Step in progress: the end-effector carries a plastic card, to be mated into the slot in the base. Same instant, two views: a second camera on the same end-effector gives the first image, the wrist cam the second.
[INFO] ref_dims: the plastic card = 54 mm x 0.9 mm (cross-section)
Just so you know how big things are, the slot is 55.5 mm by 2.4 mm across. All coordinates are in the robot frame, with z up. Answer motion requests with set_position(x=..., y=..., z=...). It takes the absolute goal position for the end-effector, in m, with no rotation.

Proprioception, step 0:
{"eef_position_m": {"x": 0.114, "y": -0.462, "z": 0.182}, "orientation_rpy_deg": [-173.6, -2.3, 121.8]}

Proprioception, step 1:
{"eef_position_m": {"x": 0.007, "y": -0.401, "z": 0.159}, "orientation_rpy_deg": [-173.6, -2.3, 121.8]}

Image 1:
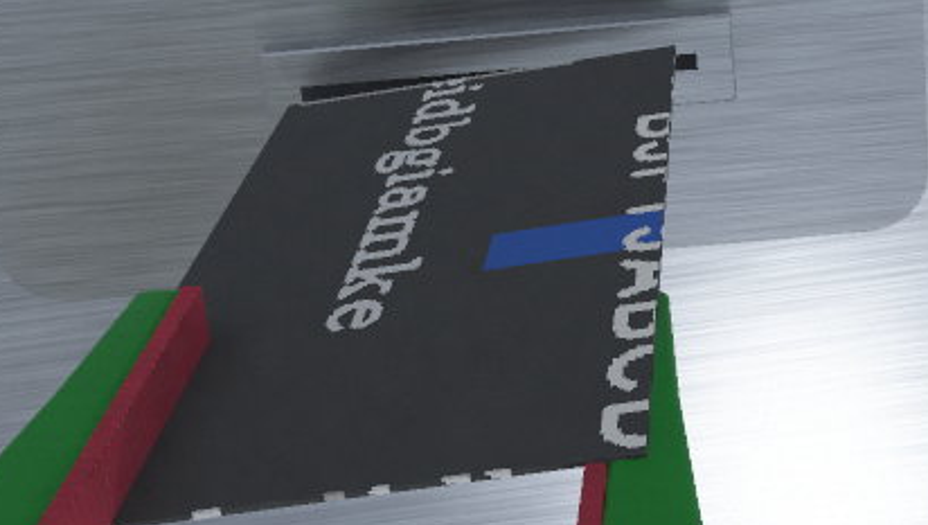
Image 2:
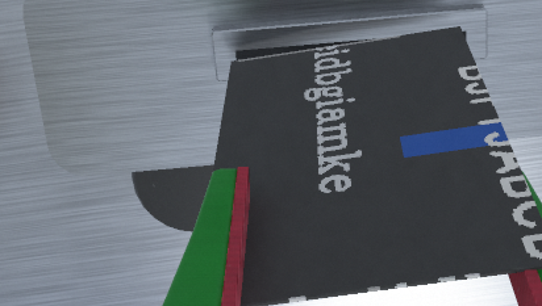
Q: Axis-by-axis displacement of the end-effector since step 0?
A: {"x": -0.107, "y": 0.061, "z": -0.023}
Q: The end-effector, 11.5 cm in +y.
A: set_position(x=0.007, y=-0.286, z=0.159)
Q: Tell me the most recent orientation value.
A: [-173.6, -2.3, 121.8]
